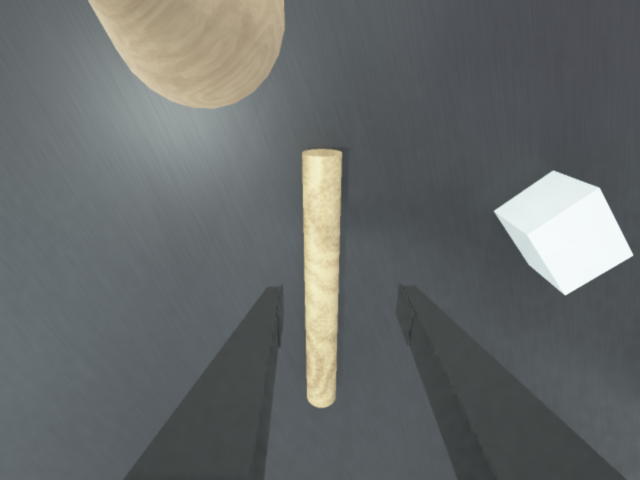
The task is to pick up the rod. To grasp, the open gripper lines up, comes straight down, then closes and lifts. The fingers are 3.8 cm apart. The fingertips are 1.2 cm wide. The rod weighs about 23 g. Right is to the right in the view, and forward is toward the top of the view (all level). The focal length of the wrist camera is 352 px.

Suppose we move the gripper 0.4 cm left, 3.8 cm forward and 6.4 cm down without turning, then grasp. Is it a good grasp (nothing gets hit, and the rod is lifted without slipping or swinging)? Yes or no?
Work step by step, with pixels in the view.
Open fingertips: [280, 149] and [363, 149]
Their height above the table: 0.9 cm
Way in: clear.
The fingers overlap it by 1.0 cm from their tips.
Width at the pads: 1.7 cm
Once gripped, the pads press on it head-on.
Weight: about 23 g
Center of mass: [321, 294], 7.5 cm horizontally from the middle of where it's gripped
The pads can hold that.
Answer: Yes
